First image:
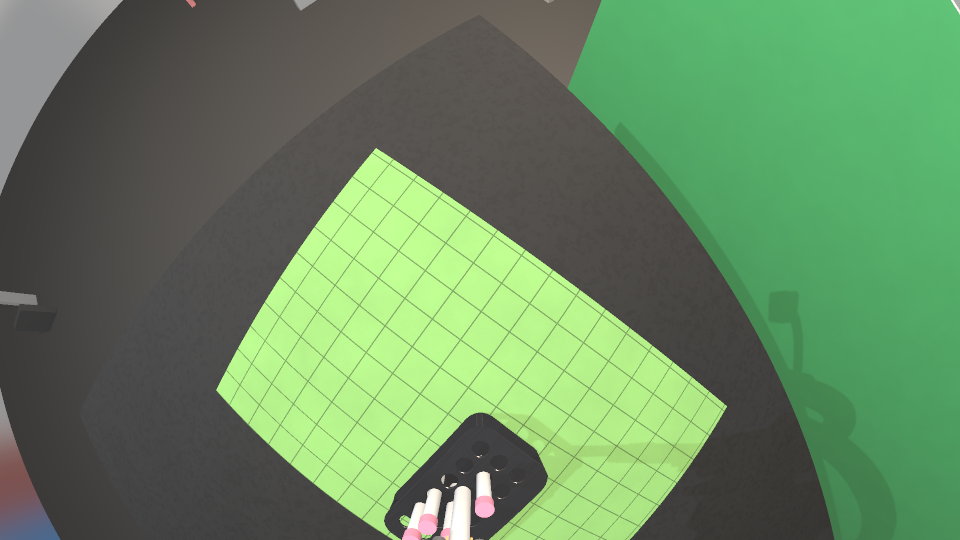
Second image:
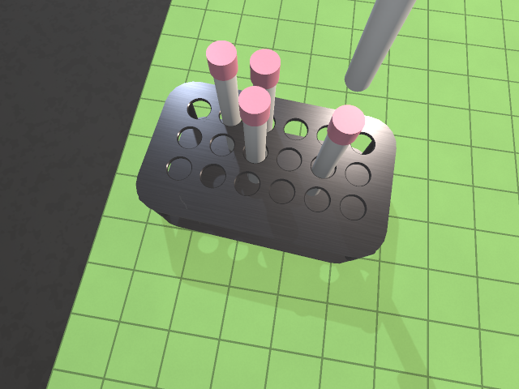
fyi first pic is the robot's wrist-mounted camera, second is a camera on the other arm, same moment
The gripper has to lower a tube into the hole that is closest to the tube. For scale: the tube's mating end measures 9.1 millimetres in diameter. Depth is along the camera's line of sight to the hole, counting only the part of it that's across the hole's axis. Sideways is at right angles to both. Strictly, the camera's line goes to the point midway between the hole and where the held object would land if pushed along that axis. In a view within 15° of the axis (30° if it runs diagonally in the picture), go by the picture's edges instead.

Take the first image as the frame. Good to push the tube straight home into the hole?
No. Move the tube 1.0 mm further from the camera. Then push it straight in.
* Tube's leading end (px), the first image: (462, 492)
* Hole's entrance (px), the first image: (464, 465)
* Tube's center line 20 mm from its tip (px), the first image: (461, 510)
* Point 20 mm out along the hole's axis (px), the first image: (463, 478)
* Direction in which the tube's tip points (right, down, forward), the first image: [0.01, 0.11, 0.99]
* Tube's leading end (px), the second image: (356, 81)
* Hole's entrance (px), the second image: (329, 136)
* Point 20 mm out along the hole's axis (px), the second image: (339, 112)
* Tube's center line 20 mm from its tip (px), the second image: (378, 37)
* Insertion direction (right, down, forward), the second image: [0.00, 0.29, 0.96]
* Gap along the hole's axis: 39.4 mm
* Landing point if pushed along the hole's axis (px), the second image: (331, 135)
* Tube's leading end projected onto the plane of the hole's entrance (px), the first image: (464, 464)
